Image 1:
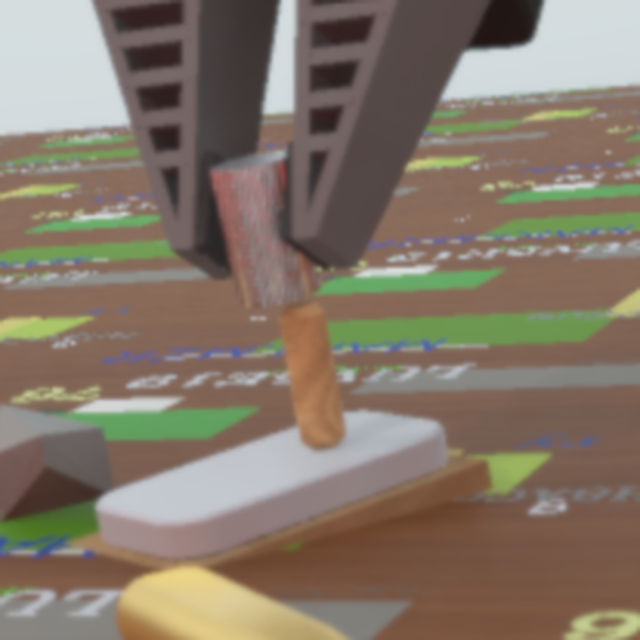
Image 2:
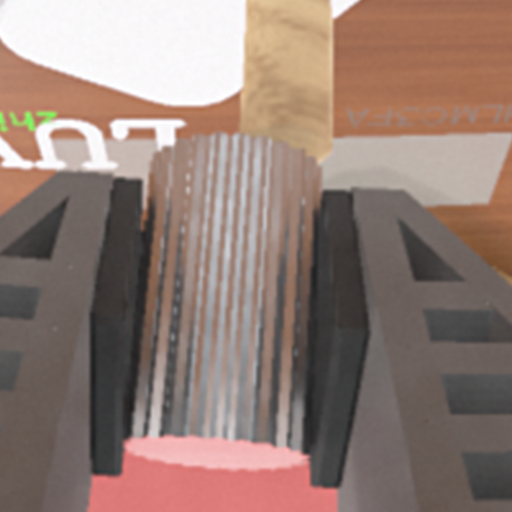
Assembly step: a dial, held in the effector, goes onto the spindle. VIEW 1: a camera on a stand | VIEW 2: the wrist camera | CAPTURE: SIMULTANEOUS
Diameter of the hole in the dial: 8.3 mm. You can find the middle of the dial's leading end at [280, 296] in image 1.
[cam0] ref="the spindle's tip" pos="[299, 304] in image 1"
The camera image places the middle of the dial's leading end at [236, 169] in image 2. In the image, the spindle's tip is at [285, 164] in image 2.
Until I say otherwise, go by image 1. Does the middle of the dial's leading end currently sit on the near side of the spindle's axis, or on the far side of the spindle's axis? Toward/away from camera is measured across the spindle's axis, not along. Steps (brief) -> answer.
Image 1: leading end at [280, 296], spindle at [299, 304]
Image 2: leading end at [236, 169], spindle at [285, 164]
Let g be the gap along the axis, d the offset away from image 1's camera, and s the offset to the right in image 1
s ≈ -3.1 mm
In image 1 it looks 2.0 mm out along the axis: 0.98 g + 0.19 d = 2.0
In image 2 it looks 0.5 mm out along the axis: 0.9 g - 0.39 d - 0.16 s = 0.5
Solving: g = 1.4 mm, d = 3.2 mm
So: far side
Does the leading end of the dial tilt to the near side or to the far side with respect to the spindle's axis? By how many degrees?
far side, 1°
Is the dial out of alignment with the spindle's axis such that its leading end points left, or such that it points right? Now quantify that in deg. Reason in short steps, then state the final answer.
Leading end at [280, 296]
20 mm back along its center line: [255, 183]
If it were straight, that would be at [259, 182]
The difference has a component of 4.0 px left
At about 5.9 px/mm, that's 4.0 / 5.9 = 0.7 mm
Its tail end leans asin(0.7 / 20) = 2° that way, so its leading end points right
So: right, 2°
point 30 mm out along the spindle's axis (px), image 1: [268, 131]
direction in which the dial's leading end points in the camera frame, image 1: [0.21, 0.97, 0.10]
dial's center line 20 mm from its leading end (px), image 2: [218, 406]
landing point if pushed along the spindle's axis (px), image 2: [237, 154]
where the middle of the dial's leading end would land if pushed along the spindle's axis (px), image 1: [281, 304]
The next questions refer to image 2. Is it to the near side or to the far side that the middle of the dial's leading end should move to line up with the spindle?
far side
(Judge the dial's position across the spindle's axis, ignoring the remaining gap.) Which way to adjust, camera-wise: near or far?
Far.
